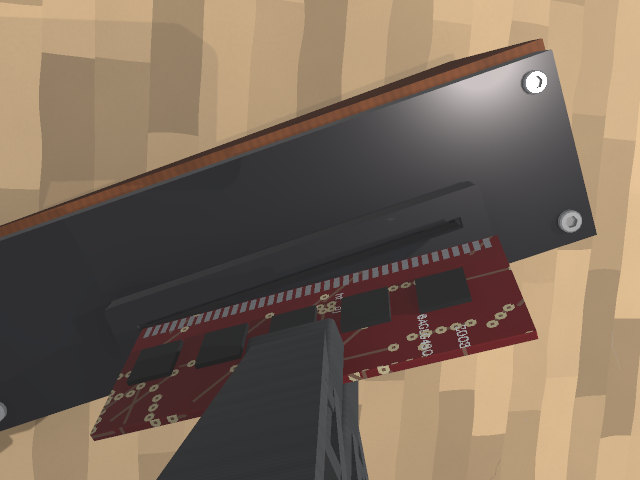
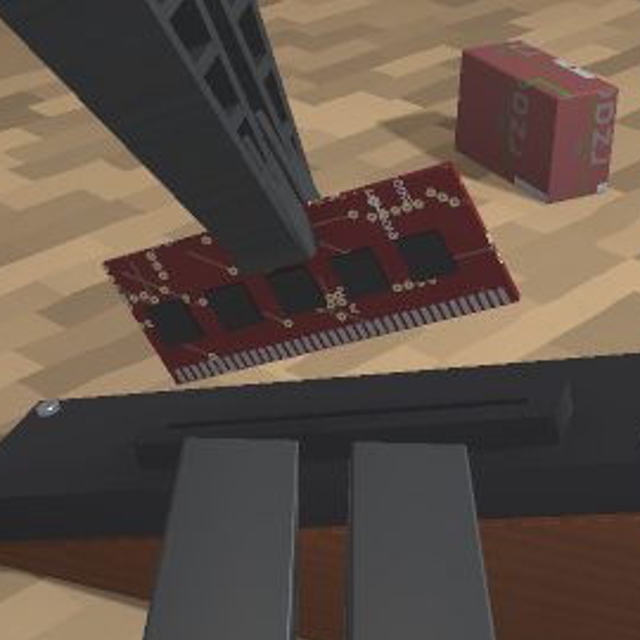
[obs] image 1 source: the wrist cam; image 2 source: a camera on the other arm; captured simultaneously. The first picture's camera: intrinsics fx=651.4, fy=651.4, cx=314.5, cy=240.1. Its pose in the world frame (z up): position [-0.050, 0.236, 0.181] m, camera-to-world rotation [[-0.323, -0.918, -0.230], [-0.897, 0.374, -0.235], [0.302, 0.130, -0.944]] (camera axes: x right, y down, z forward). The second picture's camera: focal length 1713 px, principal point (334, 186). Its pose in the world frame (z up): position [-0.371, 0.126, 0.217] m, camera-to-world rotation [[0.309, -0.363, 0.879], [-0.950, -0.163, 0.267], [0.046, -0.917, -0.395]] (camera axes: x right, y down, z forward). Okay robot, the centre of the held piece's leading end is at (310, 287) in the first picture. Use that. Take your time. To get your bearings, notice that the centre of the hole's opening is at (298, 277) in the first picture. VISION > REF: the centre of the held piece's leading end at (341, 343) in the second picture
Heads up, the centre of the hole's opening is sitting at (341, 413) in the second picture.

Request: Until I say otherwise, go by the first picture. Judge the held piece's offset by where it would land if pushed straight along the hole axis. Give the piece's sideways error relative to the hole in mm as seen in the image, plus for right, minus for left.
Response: +3 mm
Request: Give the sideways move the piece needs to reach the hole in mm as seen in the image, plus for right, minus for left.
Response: -3 mm
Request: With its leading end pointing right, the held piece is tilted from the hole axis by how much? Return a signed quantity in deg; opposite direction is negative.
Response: 5
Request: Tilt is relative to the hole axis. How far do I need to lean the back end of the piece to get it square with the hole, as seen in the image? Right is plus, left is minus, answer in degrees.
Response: 5°
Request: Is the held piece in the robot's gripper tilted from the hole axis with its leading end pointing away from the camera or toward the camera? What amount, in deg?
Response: Toward, 14 degrees
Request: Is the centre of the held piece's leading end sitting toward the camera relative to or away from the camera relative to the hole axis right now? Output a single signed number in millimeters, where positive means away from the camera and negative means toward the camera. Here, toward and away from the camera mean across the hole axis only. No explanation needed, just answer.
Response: -2
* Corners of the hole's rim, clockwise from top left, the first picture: (144, 324), (453, 220), (455, 228), (147, 331)
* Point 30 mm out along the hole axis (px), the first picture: (297, 325)
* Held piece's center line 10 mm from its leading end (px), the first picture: (307, 315)
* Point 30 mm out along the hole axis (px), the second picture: (304, 274)
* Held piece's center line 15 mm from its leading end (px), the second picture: (307, 283)
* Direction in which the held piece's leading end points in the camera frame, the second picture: [0.44, 0.80, 0.41]
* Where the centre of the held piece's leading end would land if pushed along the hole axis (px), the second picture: (358, 409)
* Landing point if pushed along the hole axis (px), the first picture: (309, 267)
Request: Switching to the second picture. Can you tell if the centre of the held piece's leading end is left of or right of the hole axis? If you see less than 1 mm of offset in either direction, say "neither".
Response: Right
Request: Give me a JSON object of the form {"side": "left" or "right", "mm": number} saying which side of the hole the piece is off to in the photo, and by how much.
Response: {"side": "right", "mm": 3}
